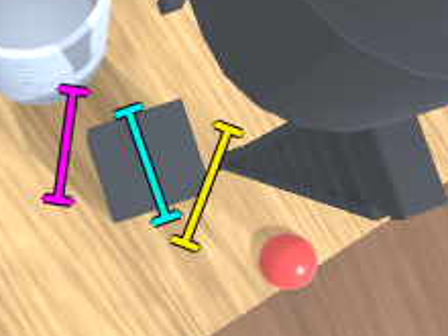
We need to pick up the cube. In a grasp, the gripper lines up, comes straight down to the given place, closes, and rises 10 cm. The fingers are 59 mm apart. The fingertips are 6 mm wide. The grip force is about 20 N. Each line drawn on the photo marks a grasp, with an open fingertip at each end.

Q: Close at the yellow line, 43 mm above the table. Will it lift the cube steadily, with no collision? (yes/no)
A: no
